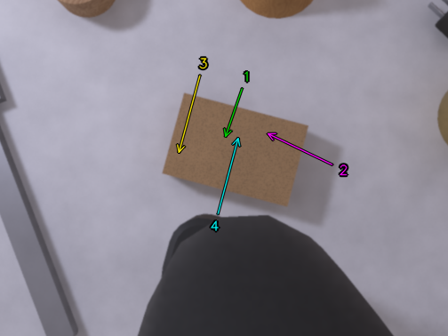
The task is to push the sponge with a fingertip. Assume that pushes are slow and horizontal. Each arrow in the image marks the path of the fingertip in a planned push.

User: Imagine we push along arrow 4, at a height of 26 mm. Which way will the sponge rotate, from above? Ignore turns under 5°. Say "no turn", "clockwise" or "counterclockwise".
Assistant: no turn
